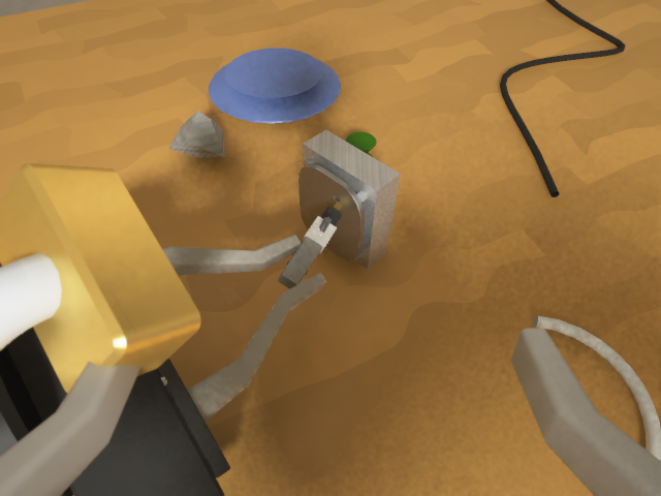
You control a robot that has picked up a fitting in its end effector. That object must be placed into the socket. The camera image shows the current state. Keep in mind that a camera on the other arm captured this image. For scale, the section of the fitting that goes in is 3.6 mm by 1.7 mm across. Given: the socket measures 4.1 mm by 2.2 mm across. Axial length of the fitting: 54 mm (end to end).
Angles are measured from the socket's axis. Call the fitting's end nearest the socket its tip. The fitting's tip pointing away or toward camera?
away
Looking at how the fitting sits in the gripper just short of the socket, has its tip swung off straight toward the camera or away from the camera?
Its tip has swung 7° away from the camera.
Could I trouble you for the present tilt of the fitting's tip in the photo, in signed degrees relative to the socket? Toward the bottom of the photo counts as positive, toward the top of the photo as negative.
-17°
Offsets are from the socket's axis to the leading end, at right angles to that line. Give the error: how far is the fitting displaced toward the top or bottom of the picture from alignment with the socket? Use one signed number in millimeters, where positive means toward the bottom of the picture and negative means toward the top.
+2.9 mm
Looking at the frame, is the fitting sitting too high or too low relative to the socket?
Too low
